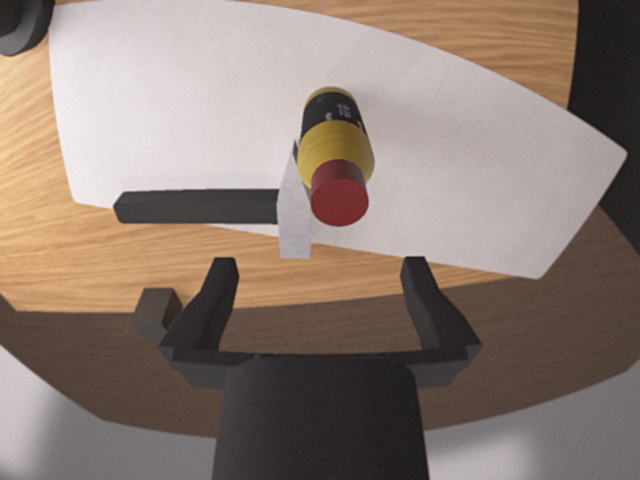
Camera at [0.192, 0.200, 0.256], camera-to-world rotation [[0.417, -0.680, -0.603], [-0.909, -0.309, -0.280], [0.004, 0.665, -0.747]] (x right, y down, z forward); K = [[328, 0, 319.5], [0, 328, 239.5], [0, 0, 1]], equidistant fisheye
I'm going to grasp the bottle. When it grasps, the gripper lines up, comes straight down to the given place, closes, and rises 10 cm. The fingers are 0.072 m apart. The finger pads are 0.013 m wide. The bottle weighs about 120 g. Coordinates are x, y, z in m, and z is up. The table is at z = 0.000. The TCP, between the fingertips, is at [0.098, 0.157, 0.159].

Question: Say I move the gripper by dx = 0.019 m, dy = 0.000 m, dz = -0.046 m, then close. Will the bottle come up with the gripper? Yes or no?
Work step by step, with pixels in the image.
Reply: Open fingertips: [263, 179] and [403, 179]
Their height above the table: 0.113 m
Way in: clear.
The fingers overlap it by 0.016 m from their tips.
Width at the pads: 0.027 m
Once gripped, the pads press on it head-on.
Weight: about 120 g
Center of mass: [333, 140], 0.005 m horizontally from the middle of where it's gripped
The pads can hold that.
Answer: Yes
